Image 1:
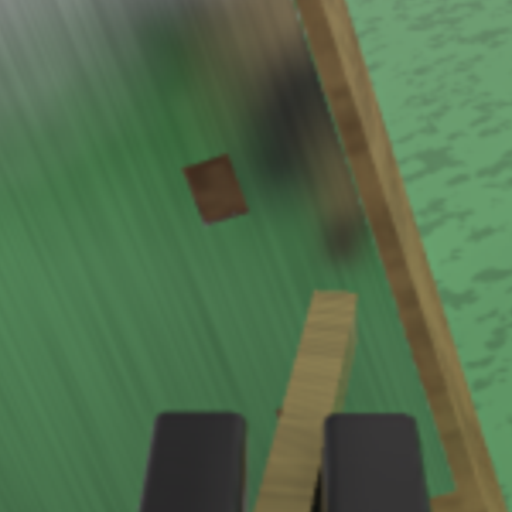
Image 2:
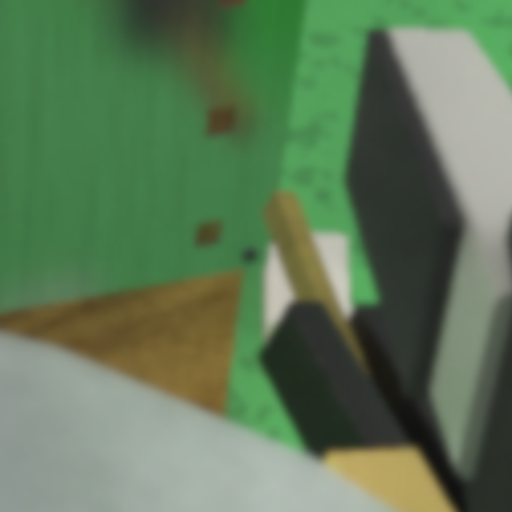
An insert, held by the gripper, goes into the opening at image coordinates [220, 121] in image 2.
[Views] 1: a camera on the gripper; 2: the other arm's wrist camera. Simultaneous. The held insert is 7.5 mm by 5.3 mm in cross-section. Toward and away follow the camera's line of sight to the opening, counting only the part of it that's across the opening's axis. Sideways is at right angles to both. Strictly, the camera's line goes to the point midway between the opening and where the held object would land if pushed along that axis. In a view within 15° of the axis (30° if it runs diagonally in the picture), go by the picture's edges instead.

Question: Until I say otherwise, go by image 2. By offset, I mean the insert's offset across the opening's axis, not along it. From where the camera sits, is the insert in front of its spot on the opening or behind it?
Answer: behind

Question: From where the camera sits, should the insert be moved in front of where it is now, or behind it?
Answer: in front

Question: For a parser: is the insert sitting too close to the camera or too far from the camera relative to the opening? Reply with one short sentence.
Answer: It is too far from the camera.

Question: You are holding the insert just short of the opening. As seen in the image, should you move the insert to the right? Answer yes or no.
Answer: No

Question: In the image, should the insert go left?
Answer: Yes

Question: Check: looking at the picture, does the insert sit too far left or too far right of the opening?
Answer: Too far right

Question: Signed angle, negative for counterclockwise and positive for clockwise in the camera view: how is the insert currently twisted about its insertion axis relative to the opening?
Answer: 19°

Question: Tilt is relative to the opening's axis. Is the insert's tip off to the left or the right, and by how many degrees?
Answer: The right, 4°

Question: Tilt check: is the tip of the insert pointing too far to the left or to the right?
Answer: right

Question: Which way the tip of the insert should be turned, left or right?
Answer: It should be turned to the left.
